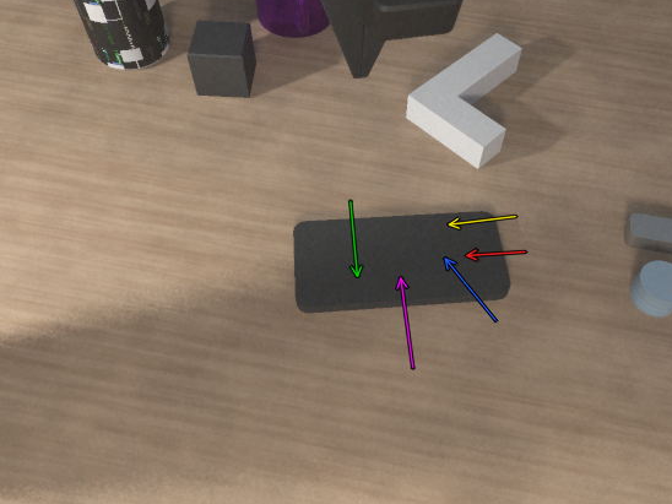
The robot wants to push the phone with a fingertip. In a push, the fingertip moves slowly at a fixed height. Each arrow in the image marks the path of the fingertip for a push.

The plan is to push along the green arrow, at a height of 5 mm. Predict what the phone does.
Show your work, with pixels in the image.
The push goes from (350, 201) to (357, 276).
In the image, it goes mostly down.
The center of mass is at (399, 259).
The push's line passes left of the center of mass.
Pushing down, left of the center of mass, turns it counterclockwise.
Answer: It slides, and turns counterclockwise by about 30° (seen from above).
